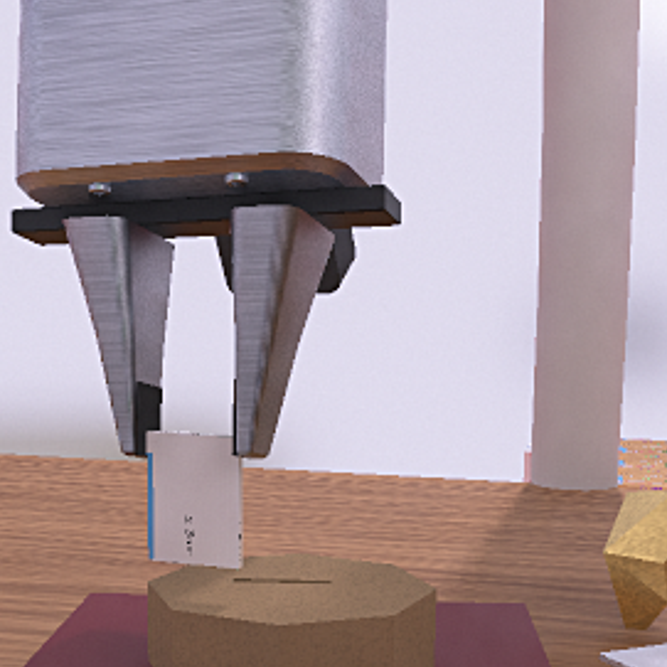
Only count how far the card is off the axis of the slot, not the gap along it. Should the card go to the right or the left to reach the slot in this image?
The right
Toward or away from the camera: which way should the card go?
Away from the camera
